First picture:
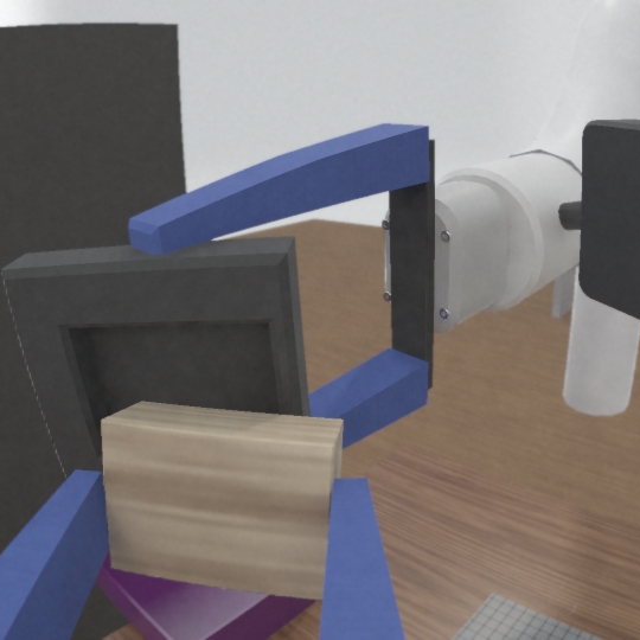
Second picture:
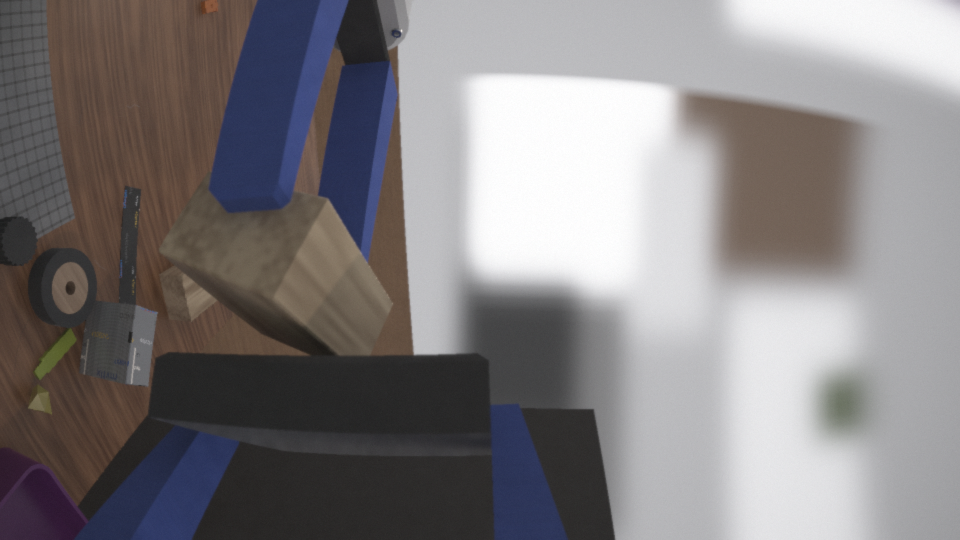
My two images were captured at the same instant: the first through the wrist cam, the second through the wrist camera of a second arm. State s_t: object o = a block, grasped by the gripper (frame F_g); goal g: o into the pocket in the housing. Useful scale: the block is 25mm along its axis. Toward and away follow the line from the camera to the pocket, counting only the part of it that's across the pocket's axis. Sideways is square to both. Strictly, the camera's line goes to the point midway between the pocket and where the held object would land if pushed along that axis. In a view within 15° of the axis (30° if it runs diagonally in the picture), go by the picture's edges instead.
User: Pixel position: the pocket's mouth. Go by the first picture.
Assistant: (173, 398)
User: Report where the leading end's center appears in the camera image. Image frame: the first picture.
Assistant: (237, 480)
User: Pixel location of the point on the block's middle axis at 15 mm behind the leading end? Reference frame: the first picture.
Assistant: (222, 499)
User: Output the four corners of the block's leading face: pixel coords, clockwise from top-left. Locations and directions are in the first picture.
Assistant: (144, 402), (341, 420), (335, 554), (148, 530)
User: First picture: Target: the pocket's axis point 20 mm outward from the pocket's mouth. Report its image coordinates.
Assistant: (151, 439)
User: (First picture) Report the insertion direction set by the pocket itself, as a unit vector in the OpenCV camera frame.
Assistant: [0.00, -0.41, 0.91]
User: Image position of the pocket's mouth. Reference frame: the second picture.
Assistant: (346, 386)
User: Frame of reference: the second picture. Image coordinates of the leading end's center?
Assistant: (265, 321)
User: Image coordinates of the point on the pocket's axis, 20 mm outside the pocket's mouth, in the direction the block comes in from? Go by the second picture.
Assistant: (350, 320)
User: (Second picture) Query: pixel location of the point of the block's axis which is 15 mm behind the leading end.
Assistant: (290, 273)
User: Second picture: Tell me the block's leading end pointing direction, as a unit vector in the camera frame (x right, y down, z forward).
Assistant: [-0.34, 0.85, -0.41]
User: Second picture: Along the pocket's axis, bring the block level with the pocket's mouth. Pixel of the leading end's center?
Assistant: (259, 370)
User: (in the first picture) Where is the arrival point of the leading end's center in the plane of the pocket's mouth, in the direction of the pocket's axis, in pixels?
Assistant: (246, 451)
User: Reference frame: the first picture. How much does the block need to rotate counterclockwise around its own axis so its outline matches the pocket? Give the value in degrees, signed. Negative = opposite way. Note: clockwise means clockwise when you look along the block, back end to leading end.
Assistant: +5
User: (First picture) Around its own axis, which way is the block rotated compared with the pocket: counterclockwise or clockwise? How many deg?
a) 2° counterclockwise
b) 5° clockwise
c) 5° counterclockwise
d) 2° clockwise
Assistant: b
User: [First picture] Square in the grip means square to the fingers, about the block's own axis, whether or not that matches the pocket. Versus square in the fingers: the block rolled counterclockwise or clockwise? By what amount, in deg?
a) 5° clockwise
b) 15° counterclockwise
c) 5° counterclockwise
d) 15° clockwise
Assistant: a
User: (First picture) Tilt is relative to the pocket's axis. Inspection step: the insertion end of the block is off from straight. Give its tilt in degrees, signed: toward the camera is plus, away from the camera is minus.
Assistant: -19°
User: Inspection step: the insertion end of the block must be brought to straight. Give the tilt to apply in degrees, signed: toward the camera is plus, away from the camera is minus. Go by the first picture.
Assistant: 19°
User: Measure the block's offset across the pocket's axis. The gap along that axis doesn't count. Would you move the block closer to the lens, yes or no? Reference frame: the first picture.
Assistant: Yes
